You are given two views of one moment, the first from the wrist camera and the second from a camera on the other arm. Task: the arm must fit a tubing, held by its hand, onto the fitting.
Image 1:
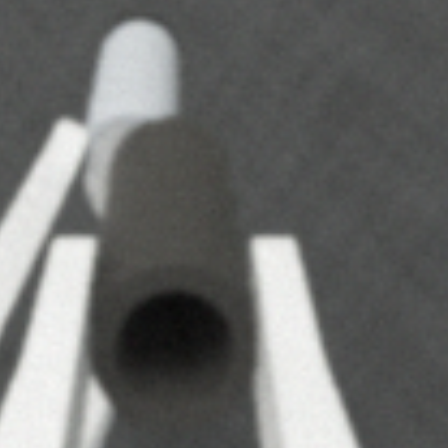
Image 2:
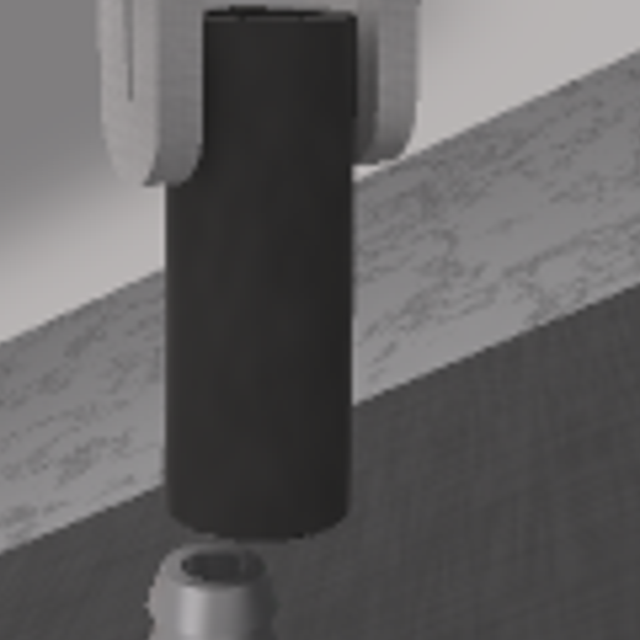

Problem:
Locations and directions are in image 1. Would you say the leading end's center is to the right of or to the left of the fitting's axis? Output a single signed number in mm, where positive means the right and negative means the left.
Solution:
6.4
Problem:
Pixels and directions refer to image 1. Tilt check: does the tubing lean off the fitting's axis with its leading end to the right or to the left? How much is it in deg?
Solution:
left, 0.9°
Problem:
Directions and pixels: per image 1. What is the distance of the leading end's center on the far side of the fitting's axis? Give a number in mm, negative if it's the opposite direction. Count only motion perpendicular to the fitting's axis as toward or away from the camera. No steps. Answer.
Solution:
-4.3
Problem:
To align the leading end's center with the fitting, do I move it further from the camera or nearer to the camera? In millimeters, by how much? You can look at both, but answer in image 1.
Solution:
further, 4.3 mm
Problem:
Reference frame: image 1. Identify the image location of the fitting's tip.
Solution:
[125, 194]
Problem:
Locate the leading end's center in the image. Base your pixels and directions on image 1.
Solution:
[170, 177]
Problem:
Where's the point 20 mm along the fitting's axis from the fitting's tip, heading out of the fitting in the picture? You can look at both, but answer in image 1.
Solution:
[118, 257]
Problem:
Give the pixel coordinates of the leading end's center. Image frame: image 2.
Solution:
[257, 503]
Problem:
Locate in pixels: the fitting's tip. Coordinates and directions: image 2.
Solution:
[213, 565]
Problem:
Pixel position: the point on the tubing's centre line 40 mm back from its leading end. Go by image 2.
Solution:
[261, 97]
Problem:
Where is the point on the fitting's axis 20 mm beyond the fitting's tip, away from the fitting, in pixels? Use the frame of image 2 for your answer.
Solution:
[213, 357]
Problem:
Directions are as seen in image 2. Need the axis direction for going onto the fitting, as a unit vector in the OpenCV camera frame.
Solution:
[0.00, 1.00, 0.09]
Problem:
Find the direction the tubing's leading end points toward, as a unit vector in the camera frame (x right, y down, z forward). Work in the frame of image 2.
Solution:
[-0.01, 1.00, 0.06]
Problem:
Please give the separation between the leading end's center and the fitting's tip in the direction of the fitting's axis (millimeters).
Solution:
3.2 mm
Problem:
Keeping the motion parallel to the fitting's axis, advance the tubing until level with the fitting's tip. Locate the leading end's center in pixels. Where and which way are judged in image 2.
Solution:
[257, 535]
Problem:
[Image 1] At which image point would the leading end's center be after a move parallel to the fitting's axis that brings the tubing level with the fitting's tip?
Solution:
[170, 168]
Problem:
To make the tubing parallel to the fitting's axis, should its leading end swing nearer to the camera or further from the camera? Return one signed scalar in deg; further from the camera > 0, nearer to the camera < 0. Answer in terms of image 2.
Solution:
1.5
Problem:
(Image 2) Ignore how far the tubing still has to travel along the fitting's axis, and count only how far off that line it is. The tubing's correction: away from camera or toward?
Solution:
Toward the camera.
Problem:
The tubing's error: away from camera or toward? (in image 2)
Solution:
Away from the camera.
